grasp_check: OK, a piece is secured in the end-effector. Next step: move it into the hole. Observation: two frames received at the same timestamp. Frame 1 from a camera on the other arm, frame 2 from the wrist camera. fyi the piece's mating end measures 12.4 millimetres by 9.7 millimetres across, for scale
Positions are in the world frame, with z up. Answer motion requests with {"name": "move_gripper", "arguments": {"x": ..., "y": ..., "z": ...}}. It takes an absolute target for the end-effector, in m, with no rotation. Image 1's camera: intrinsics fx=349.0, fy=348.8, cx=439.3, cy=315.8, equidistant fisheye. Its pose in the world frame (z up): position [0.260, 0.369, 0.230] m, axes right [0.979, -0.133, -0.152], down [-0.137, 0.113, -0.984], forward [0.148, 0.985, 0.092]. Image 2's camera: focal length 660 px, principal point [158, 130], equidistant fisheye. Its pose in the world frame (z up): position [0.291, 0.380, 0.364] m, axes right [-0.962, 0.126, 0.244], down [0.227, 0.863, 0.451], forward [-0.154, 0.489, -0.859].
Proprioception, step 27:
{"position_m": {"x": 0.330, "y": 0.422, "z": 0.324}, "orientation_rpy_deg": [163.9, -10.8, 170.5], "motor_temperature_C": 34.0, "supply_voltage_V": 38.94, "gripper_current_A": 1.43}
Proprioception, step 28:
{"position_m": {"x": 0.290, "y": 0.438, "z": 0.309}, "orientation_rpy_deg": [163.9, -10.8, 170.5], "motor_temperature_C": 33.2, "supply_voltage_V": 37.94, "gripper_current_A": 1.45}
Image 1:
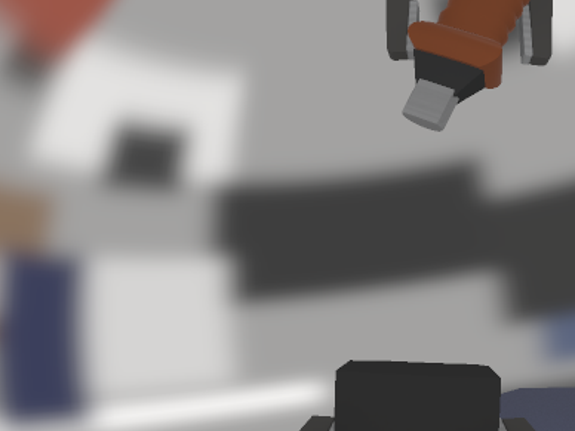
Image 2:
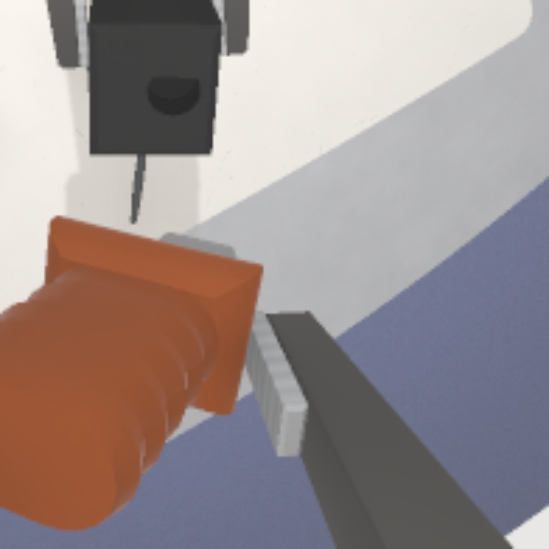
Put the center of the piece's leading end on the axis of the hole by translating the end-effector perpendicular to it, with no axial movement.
{"name": "move_gripper", "arguments": {"x": 0.289, "y": 0.441, "z": 0.309}}

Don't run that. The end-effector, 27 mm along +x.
{"name": "move_gripper", "arguments": {"x": 0.317, "y": 0.438, "z": 0.309}}
